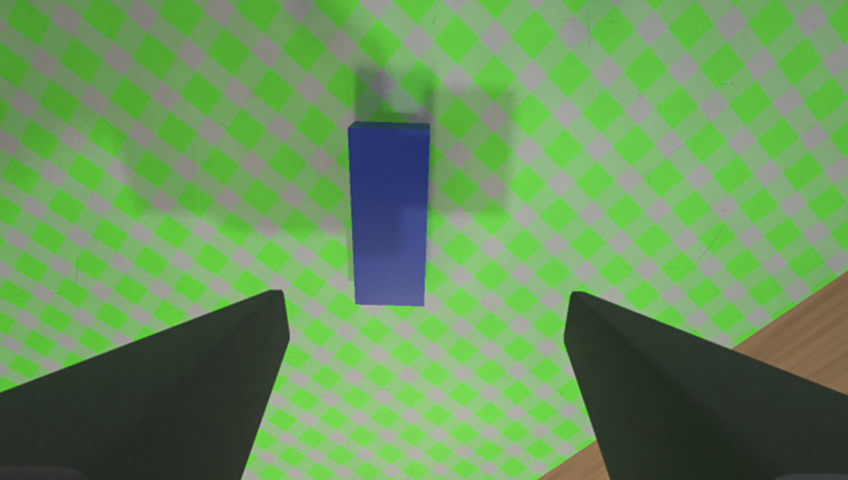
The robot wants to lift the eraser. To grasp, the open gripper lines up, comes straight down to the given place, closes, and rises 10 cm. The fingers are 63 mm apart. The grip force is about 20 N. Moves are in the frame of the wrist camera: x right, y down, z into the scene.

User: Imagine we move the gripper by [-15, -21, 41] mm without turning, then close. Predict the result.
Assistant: It's held firmly, and lifts cleanly.

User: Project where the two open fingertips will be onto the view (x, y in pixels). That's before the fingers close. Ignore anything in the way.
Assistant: [281, 227] and [477, 228]

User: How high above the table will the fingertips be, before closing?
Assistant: 7 mm
